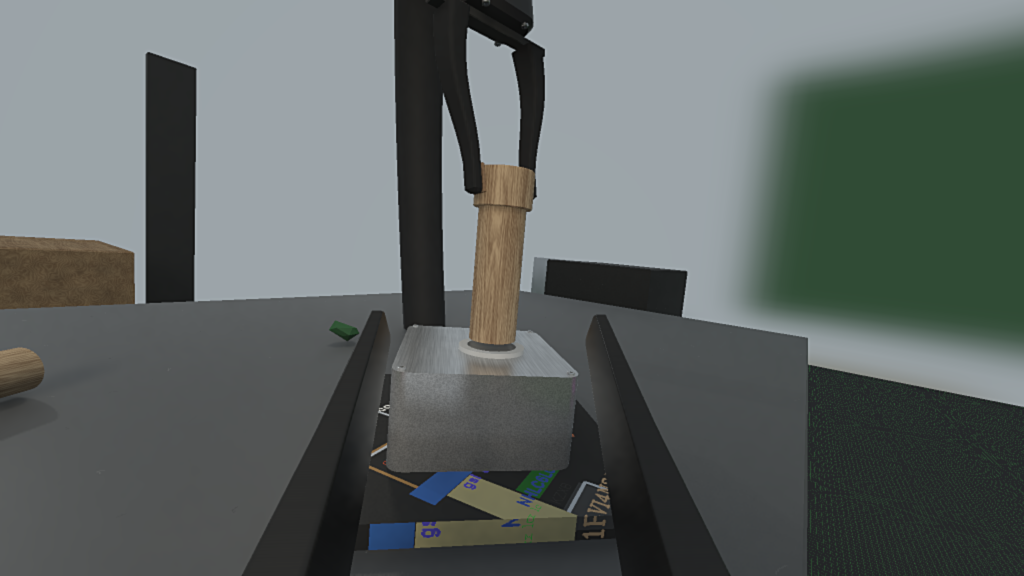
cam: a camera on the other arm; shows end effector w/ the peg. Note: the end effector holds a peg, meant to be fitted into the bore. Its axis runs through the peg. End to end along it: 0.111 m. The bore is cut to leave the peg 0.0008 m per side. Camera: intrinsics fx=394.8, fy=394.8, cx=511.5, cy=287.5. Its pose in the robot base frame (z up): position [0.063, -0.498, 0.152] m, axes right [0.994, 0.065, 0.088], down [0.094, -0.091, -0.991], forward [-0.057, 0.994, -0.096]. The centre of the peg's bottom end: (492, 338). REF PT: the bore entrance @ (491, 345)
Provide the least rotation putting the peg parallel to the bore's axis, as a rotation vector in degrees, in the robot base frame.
[0, 0, 0]
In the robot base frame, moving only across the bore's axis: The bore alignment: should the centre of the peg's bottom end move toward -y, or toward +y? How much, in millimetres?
Hard to tell from this view: somewhere between 8.0 mm -y and 3.0 mm +y. A closer look or another angle would help.
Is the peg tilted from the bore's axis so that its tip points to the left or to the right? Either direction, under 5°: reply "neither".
neither
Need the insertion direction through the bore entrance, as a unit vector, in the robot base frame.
[0.00, 0.00, -1.00]
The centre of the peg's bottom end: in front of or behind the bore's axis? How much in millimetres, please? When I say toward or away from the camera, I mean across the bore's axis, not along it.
Unclear from this view: probably between 3.0 mm in front and 9.0 mm behind. A closer look or another angle would help.
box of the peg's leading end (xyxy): [468, 333, 515, 344]
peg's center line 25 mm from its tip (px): (495, 301)
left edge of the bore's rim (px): (467, 343)
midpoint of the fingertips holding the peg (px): (503, 196)
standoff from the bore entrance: 4.5 mm
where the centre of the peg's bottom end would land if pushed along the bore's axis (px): (491, 345)
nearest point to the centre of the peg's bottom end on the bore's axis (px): (492, 338)
